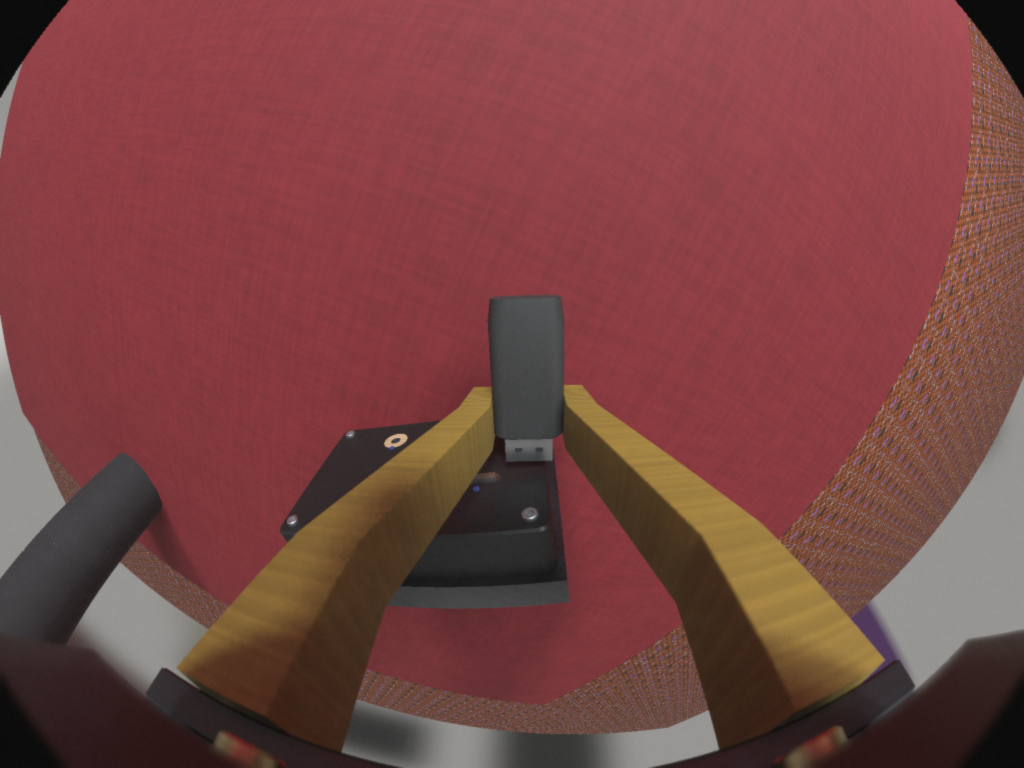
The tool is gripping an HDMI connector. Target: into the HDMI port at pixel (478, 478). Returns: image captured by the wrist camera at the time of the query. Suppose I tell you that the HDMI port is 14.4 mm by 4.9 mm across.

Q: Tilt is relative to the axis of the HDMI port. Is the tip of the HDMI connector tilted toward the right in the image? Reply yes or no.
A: no

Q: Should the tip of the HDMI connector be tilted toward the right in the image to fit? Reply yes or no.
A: yes

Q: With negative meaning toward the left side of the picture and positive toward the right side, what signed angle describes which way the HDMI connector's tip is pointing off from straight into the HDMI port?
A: -8°

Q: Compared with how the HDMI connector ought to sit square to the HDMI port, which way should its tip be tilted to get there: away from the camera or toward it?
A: Away from the camera

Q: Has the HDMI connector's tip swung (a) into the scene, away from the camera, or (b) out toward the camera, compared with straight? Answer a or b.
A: b

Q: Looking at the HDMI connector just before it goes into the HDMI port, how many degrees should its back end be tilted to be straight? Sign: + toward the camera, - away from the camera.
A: +4°

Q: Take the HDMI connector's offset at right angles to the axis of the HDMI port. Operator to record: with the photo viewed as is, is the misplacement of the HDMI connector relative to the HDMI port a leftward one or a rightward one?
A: Rightward

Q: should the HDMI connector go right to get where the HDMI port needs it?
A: no

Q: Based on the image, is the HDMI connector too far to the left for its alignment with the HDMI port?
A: No
